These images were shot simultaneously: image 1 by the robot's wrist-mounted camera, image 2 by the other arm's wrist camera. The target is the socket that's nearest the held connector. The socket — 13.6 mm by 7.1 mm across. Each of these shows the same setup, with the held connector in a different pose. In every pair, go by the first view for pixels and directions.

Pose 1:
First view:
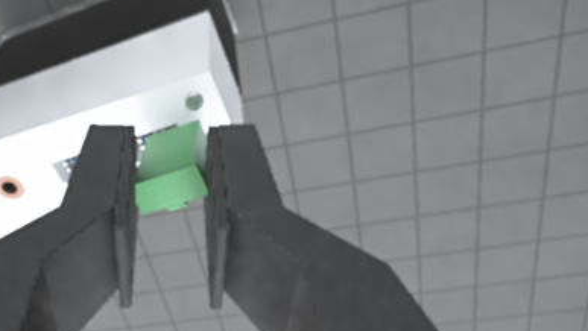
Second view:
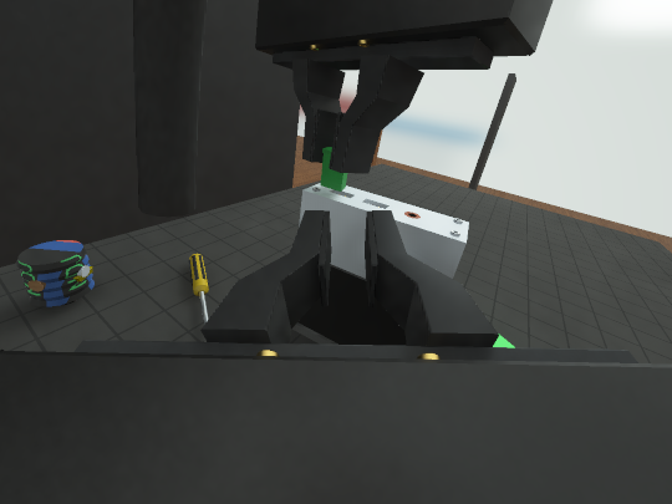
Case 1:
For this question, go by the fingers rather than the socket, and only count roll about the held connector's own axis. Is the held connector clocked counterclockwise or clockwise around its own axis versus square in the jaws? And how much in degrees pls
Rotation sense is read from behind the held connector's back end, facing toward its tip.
24 degrees counterclockwise
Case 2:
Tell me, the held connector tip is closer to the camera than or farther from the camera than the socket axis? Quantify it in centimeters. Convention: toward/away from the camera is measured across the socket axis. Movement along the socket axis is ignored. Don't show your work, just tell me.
0.33 cm closer
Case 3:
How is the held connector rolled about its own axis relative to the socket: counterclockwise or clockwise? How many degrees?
3 degrees counterclockwise
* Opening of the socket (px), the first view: [155, 143]

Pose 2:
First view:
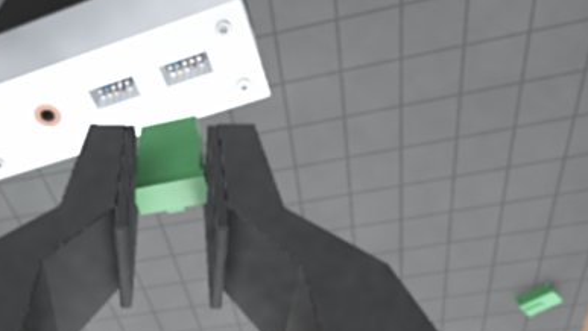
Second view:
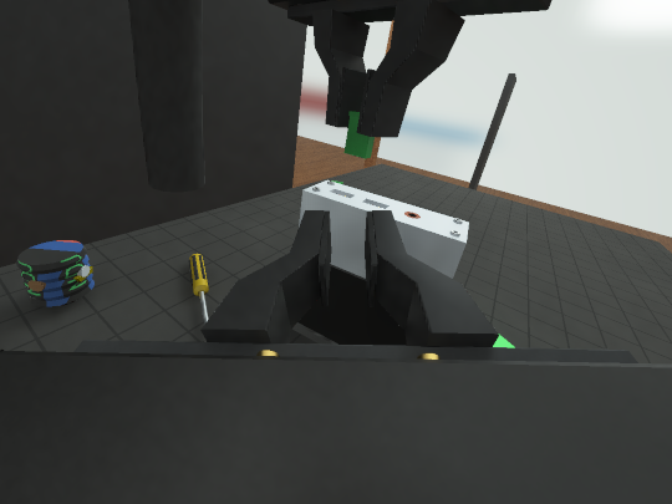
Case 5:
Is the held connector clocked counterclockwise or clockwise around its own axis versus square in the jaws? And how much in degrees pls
15 degrees counterclockwise
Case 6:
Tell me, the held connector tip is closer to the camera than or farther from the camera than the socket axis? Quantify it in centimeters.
0.28 cm farther
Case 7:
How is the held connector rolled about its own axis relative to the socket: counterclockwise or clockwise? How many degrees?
6 degrees clockwise
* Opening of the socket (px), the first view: [186, 69]

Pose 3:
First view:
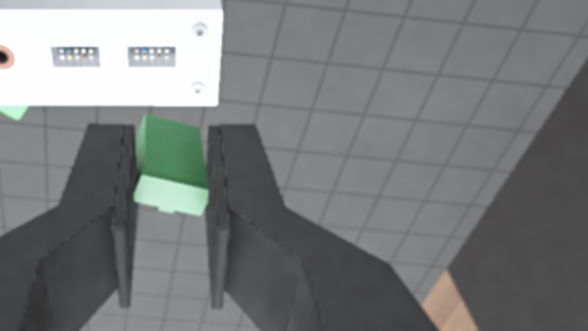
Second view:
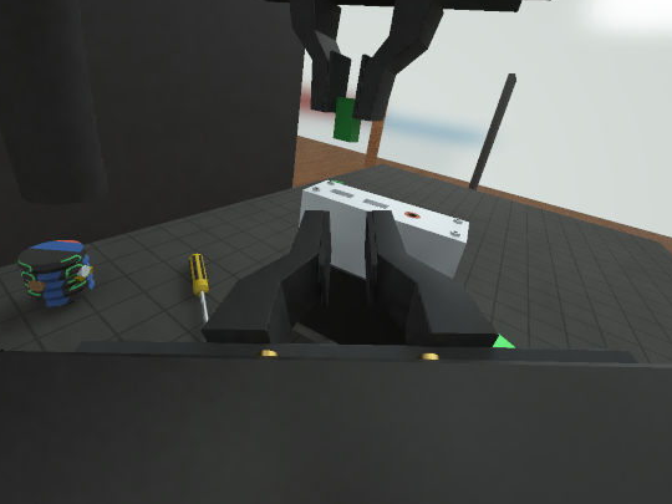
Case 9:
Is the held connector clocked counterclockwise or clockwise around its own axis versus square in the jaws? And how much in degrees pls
19 degrees clockwise
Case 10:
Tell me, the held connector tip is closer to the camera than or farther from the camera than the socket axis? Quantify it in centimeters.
0.31 cm farther
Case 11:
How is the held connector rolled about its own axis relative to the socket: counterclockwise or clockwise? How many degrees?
19 degrees clockwise
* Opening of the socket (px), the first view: [151, 57]

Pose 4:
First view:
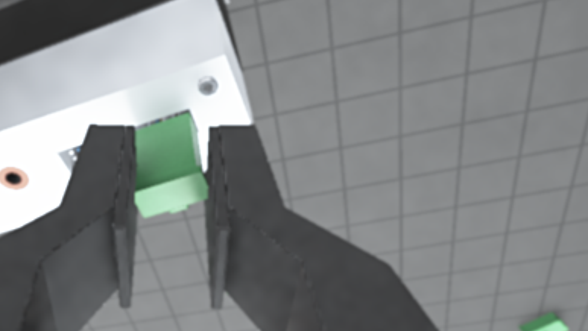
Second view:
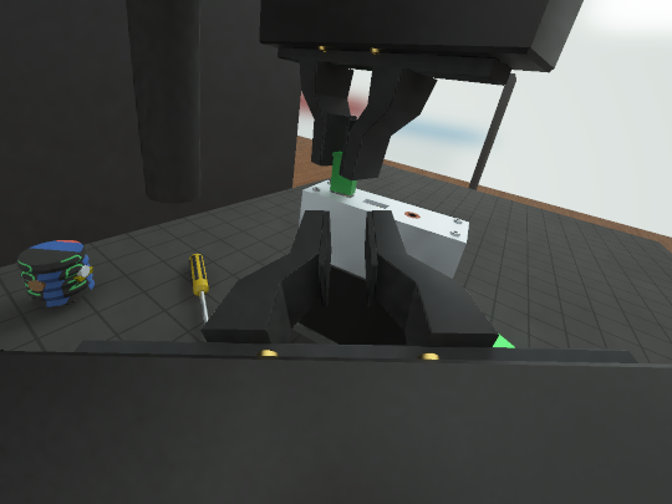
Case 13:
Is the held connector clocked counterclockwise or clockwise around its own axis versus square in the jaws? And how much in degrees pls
21 degrees counterclockwise
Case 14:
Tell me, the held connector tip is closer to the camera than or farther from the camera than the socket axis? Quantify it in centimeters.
0.01 cm closer
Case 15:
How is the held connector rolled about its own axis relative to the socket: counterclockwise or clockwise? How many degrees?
0 degrees
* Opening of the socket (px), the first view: [167, 129]

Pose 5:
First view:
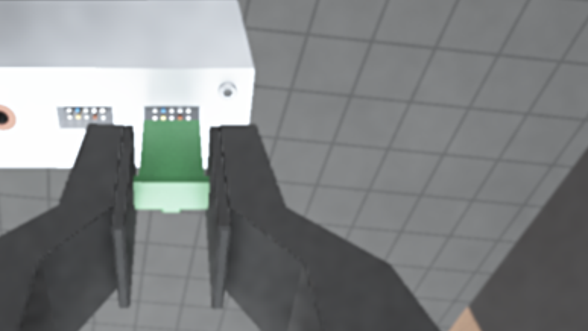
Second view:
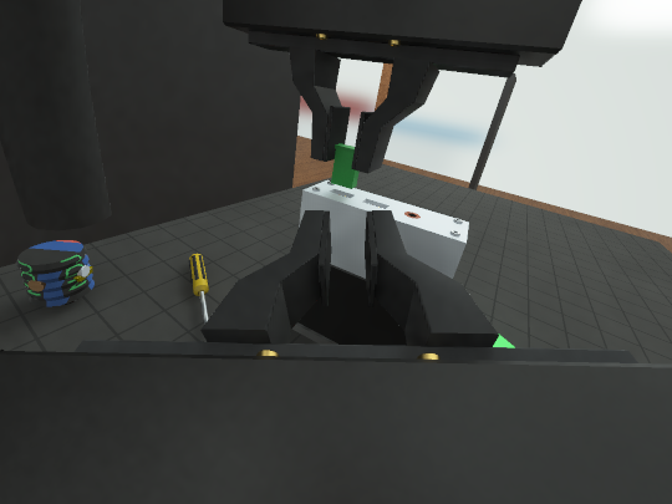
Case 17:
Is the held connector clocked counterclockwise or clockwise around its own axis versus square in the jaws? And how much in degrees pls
0 degrees
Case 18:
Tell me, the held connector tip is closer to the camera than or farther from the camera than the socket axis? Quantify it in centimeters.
0.00 cm
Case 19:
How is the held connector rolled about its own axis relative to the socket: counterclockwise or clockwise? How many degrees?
0 degrees
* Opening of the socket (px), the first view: [171, 118]
